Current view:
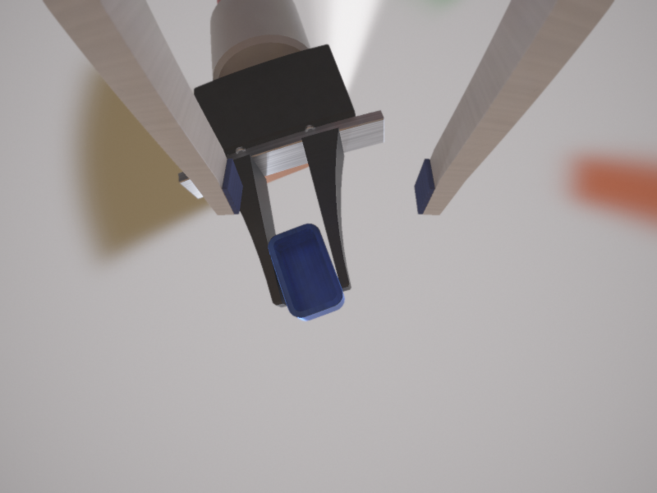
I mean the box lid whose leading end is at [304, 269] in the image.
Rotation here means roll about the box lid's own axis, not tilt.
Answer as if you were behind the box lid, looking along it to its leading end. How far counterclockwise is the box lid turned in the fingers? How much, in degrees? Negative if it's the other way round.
-6
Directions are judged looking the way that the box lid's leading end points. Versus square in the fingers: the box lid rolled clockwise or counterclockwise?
clockwise
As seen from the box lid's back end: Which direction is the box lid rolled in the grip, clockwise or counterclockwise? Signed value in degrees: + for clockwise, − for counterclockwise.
6
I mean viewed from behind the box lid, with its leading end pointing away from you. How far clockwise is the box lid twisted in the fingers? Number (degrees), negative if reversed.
6
